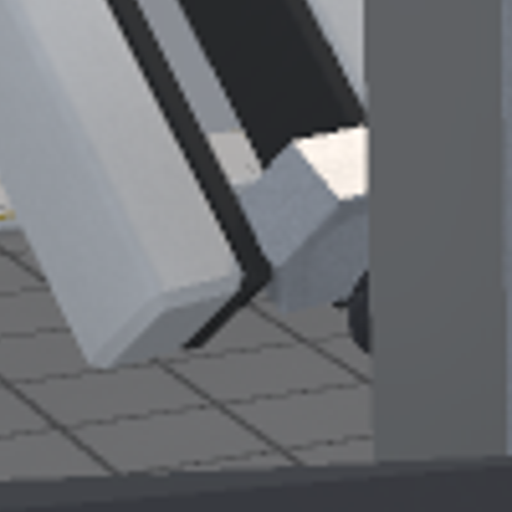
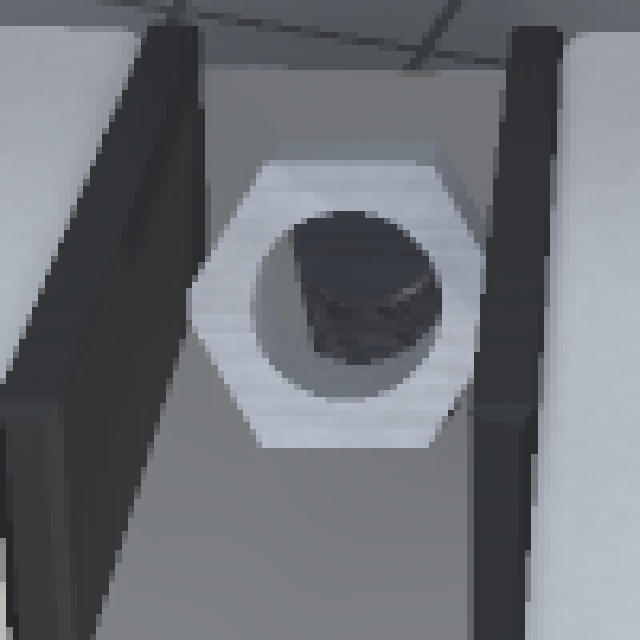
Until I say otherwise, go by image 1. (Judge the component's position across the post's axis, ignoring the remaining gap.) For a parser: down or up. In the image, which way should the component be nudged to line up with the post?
down
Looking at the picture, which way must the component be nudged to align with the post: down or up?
Down
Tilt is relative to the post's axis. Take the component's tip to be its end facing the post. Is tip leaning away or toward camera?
away
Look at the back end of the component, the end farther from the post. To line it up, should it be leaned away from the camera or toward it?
Away
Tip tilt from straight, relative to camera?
14° away from the camera.
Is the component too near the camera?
Yes
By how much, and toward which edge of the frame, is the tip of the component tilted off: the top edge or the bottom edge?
32° toward the bottom edge
